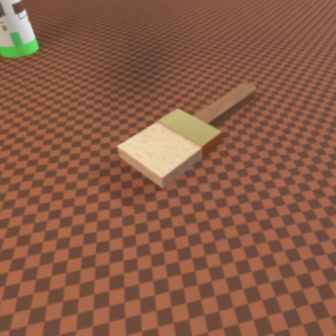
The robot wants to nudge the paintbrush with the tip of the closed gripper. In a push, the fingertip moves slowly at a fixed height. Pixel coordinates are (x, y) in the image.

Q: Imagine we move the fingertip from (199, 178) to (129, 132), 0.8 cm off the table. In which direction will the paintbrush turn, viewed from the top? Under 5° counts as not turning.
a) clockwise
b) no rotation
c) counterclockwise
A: a
